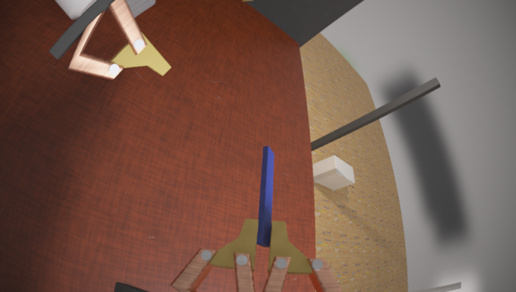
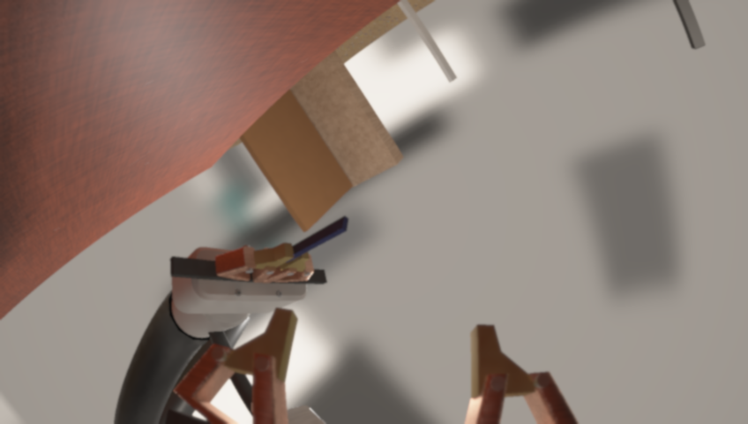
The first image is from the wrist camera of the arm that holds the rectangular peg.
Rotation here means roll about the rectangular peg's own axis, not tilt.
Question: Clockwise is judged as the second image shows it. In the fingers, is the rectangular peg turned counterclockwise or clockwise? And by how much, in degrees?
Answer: clockwise, 25.8 degrees
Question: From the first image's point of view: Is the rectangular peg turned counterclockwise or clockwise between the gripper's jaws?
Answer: counterclockwise
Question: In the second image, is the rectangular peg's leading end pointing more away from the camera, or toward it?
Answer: toward
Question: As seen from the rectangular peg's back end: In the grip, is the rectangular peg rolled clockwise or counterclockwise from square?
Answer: counterclockwise
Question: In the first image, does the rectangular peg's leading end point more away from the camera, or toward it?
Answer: away
